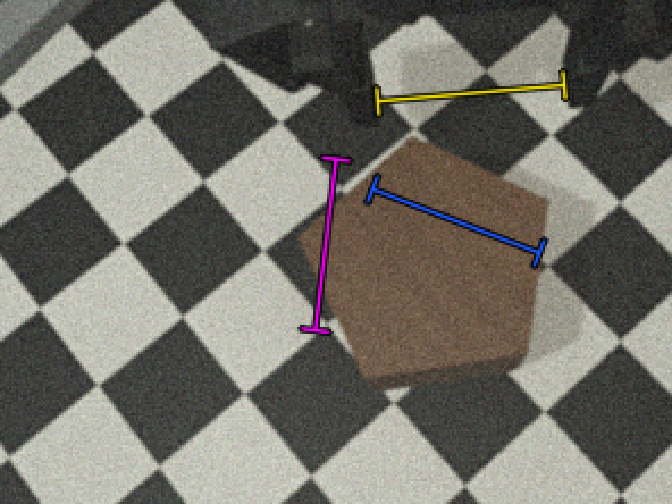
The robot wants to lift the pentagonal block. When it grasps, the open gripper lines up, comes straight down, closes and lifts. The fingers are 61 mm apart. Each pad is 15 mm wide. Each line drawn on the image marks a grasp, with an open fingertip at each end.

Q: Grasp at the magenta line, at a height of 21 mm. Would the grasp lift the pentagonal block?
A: No
